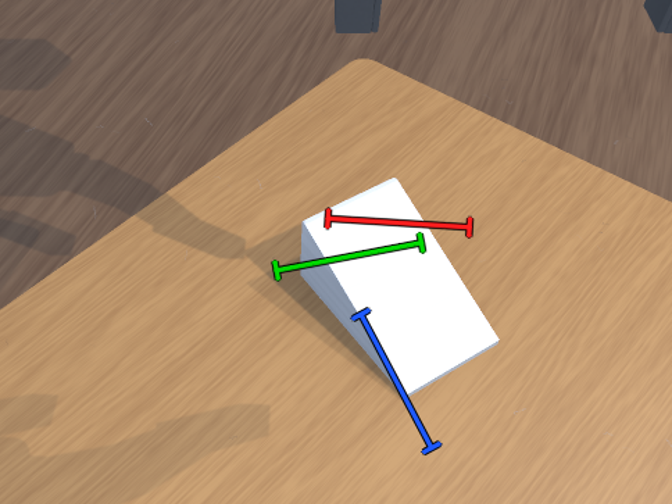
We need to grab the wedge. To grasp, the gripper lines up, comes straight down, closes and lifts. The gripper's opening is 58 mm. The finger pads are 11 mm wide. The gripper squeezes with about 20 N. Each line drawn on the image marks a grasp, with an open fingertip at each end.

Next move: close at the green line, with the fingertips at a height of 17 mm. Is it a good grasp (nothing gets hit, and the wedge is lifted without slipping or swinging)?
No.
